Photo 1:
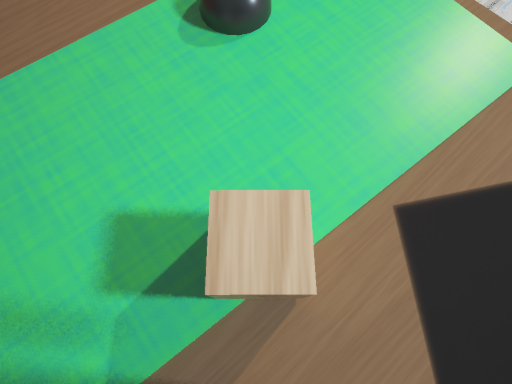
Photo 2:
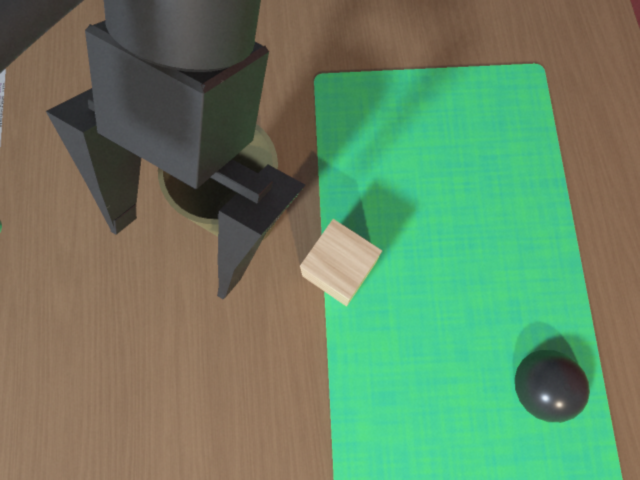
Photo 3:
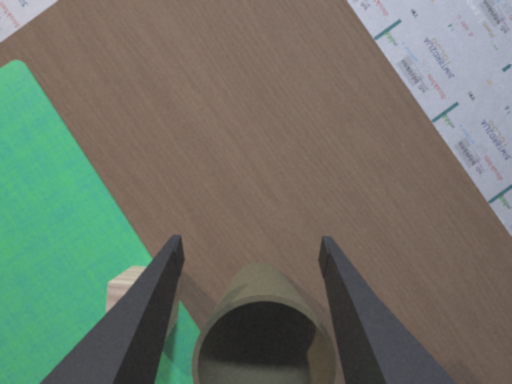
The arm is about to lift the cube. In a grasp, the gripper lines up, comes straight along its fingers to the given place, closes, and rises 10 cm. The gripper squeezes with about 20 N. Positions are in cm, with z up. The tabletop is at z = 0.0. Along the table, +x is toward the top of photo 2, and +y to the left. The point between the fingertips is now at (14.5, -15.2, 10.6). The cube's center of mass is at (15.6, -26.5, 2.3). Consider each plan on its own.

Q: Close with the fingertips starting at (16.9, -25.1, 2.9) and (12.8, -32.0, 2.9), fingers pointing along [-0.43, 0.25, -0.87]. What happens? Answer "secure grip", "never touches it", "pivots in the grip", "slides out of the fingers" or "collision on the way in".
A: collision on the way in

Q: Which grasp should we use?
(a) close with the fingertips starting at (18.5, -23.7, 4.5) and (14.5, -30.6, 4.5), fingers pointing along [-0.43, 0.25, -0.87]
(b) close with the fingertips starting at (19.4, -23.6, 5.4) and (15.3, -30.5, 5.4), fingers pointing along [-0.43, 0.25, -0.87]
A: (a)

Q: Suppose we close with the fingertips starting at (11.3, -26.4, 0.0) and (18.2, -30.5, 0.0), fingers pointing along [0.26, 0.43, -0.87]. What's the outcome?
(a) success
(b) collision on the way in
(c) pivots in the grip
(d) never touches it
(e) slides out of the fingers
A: b
